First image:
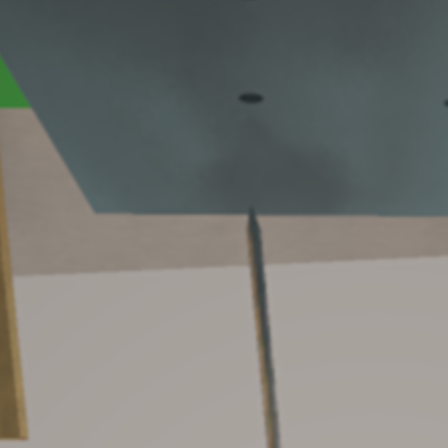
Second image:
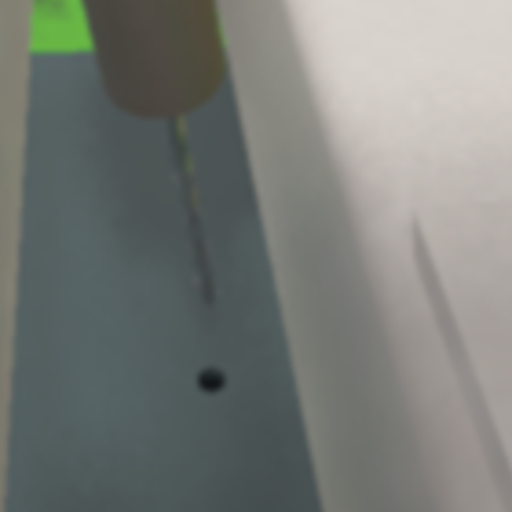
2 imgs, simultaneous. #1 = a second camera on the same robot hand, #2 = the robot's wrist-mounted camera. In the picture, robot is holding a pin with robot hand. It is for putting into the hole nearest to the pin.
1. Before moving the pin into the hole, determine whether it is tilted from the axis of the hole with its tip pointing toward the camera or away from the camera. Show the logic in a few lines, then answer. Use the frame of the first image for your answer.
If it were straight, the pin would be seen about 75° from end-on
It's seen about 67° from end-on
Its rear end leans 75 - 67 = 8° toward the camera, so its tip points away from the camera
=> away

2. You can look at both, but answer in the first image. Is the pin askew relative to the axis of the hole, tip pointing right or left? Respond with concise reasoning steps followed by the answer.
Tip at (251, 206)
20 mm back along its center line: (267, 372)
If it were straight, that would be at (259, 376)
The difference has a component of 7.8 px right
At about 7.96 px/mm, that's 7.8 / 7.96 = 1.0 mm
Its rear end leans asin(1.0 / 20) = 3° that way, so its tip points left
=> left

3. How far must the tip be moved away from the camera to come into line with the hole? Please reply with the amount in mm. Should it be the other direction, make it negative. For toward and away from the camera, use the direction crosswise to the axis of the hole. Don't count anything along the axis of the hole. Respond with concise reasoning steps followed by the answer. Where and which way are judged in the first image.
The first image: tip at (251, 206), hole at (251, 98)
The second image: tip at (210, 306), hole at (211, 380)
Let g be the gap along the axis, d the offset away from the first image's camera, and s the offset to the right in the first image
s ≈ -0.6 mm
In the first image it looks 11.2 mm out along the axis: 0.94 g + 0.34 d = 11.2
In the second image it looks 6.9 mm out along the axis: 0.59 g + 0.81 d + 0.06 s = 6.9
Solving: g = 12.0 mm, d = -0.2 mm
=> 0.2
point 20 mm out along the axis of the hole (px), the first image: (259, 276)
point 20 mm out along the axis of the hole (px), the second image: (199, 252)
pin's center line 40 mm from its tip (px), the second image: (159, 52)
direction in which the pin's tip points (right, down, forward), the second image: [0.15, 0.70, 0.70]
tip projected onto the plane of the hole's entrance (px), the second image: (217, 381)
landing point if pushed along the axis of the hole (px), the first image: (246, 97)
